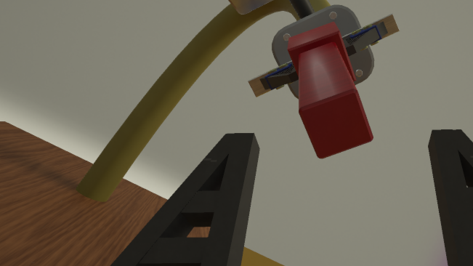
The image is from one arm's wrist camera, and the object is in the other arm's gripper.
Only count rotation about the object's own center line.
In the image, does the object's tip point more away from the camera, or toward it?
toward
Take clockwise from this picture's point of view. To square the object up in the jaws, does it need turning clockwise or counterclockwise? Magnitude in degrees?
counterclockwise, 5.2 deg
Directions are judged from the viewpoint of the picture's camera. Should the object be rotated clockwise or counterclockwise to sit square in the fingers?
counterclockwise
